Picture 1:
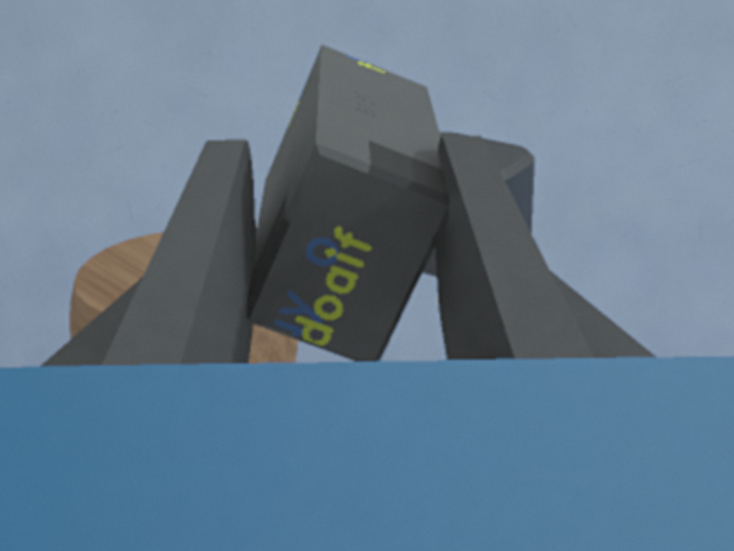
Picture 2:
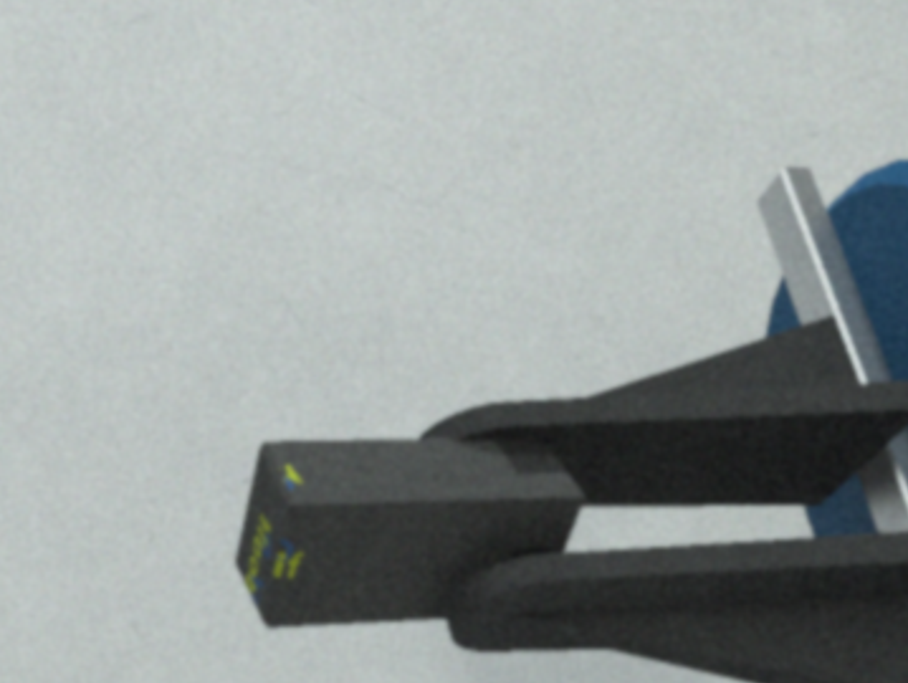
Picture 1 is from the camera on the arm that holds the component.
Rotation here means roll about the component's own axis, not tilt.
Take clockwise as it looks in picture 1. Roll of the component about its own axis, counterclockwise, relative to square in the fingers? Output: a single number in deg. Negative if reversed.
-23

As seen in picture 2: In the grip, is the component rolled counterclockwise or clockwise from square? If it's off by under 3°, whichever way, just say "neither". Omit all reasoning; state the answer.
Counterclockwise

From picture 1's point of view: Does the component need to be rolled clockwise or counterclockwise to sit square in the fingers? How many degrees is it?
23° counterclockwise

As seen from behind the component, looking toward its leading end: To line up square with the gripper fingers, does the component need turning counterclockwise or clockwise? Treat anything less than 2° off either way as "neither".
Counterclockwise
